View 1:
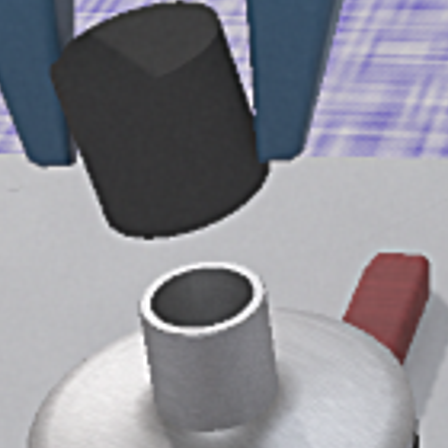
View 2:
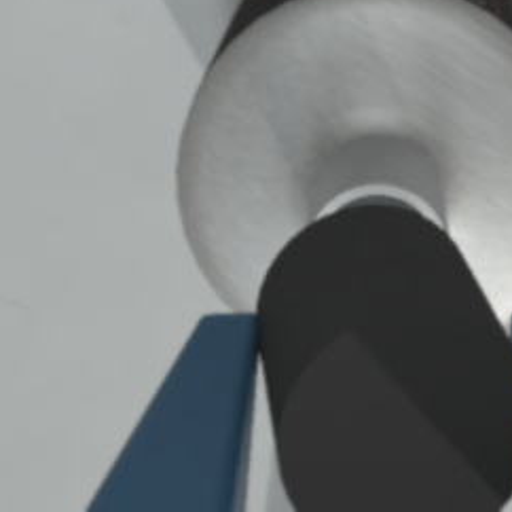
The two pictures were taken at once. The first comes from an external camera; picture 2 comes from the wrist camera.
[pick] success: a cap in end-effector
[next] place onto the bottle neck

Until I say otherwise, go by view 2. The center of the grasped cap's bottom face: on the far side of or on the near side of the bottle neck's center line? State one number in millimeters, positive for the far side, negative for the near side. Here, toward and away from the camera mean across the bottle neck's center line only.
-3.4
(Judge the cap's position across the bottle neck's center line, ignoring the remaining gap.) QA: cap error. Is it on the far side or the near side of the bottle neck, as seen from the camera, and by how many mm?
Near side, 3.4 mm
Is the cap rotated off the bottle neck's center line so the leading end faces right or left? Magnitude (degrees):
Left, 11°
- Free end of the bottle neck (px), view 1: (202, 297)
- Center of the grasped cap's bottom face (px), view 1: (188, 189)
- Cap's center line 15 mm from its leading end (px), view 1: (157, 106)
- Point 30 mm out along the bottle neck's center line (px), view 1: (177, 134)
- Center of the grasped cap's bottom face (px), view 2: (366, 309)
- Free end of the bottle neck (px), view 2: (377, 252)
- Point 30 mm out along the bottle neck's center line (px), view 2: (376, 372)
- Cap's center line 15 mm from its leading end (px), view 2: (390, 377)
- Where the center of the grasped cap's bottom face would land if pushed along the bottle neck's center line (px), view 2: (368, 228)
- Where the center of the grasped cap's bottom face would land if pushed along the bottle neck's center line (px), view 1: (206, 309)
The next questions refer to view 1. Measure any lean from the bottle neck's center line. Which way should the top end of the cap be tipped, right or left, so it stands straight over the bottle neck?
It should be tipped right.
